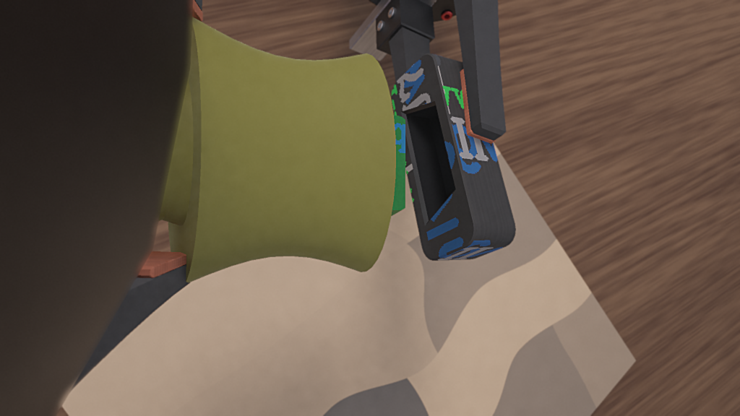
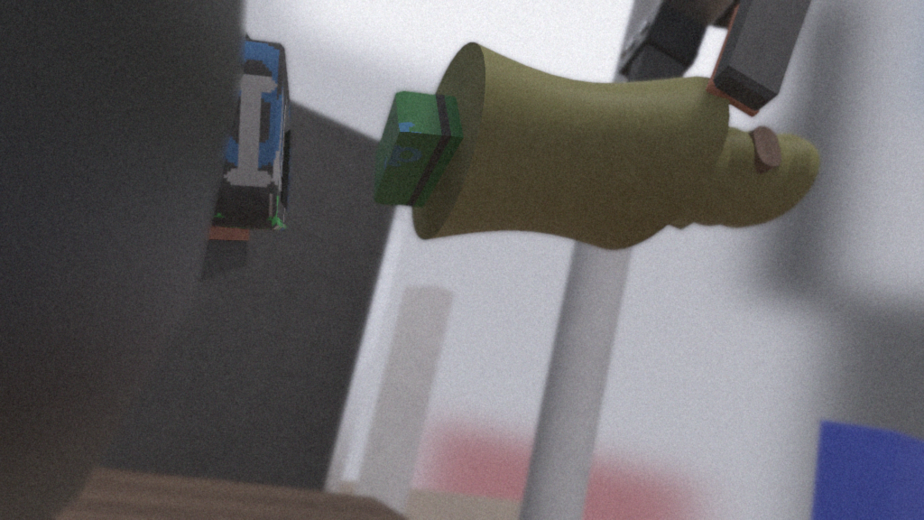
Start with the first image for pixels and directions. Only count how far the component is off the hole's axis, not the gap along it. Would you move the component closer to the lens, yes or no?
No
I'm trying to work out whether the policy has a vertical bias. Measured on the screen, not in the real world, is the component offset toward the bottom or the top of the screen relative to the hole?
Bottom
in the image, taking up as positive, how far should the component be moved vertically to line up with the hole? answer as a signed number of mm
+3.8 mm
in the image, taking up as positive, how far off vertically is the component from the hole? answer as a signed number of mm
-3.8 mm
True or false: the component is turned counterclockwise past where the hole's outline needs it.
False
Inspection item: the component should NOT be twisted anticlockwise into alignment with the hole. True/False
False
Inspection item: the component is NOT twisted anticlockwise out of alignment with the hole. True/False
True
